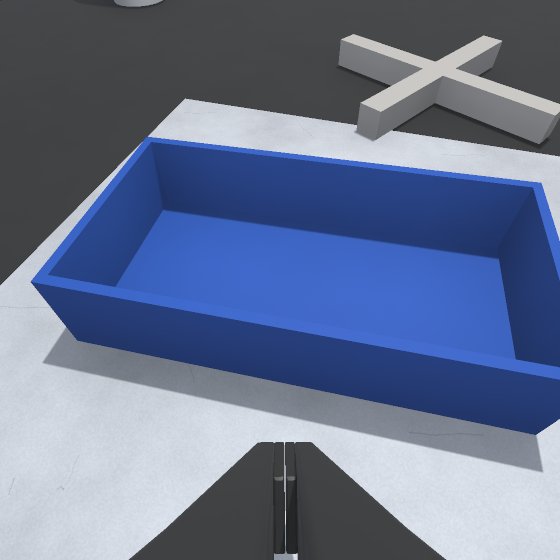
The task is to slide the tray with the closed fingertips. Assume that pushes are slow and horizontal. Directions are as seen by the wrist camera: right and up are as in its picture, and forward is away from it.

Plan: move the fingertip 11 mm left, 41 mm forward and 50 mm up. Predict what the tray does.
It slides, and turns clockwise by about 15° (seen from above).

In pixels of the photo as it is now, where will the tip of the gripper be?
(252, 277)

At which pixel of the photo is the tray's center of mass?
(309, 271)

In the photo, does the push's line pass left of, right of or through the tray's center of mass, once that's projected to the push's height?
Left of it
